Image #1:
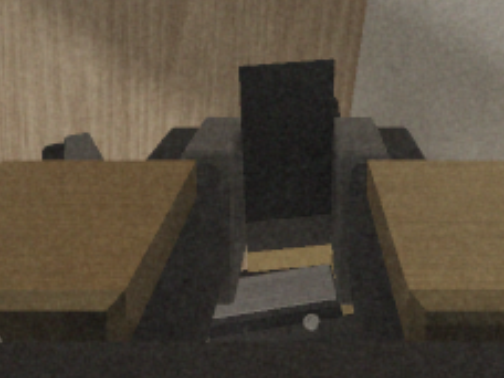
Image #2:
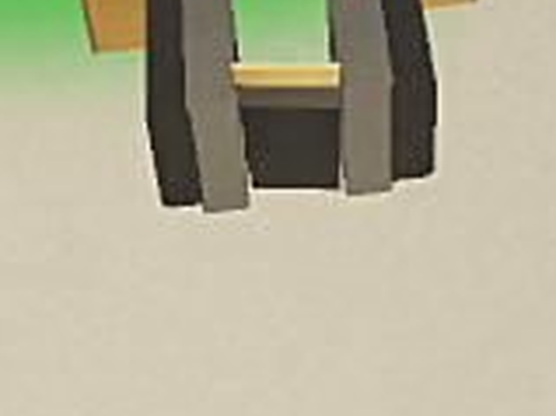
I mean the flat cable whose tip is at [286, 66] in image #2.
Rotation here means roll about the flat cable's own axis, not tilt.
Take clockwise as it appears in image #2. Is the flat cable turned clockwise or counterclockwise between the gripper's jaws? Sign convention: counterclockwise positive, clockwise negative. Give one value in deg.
-9
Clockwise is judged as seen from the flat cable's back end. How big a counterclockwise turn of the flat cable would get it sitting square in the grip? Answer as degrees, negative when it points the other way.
-9
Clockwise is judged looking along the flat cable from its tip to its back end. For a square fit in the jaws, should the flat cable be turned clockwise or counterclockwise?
counterclockwise
